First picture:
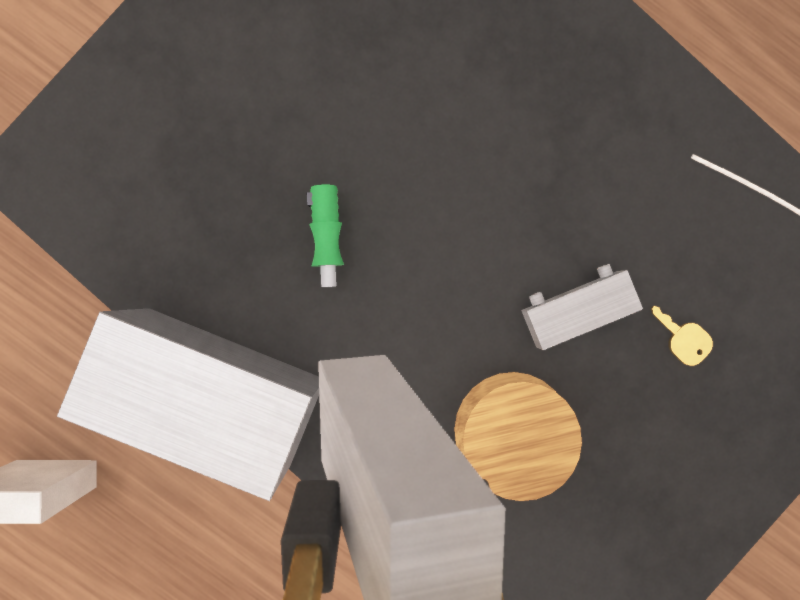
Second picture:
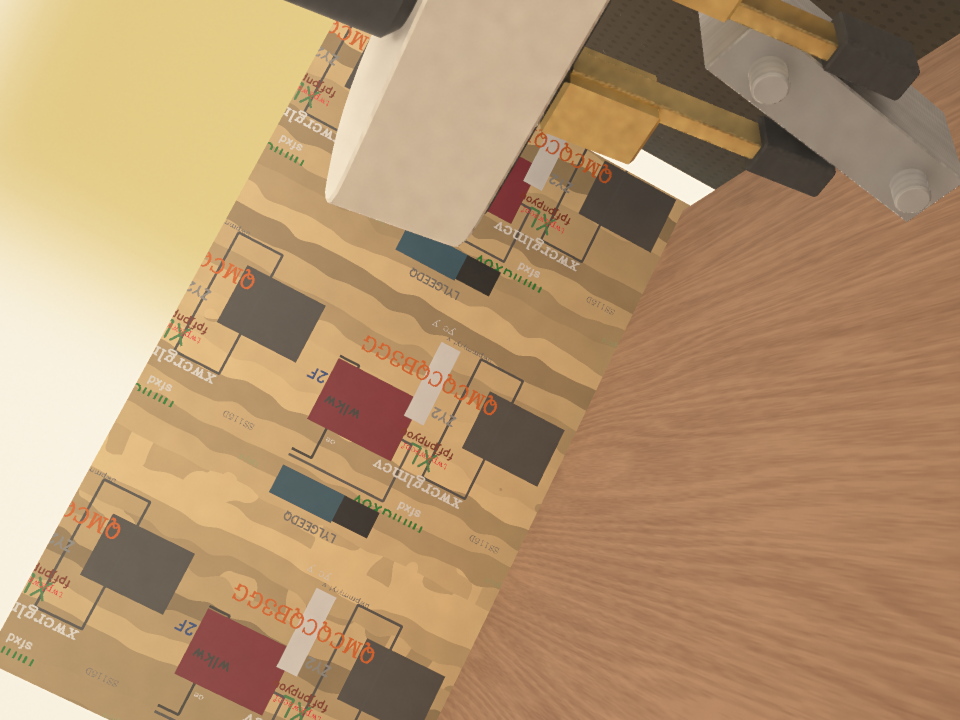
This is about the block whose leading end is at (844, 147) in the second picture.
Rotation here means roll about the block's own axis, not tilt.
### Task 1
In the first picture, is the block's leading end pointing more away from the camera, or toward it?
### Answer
Away
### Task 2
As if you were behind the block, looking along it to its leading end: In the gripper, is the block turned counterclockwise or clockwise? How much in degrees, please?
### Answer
15 degrees counterclockwise
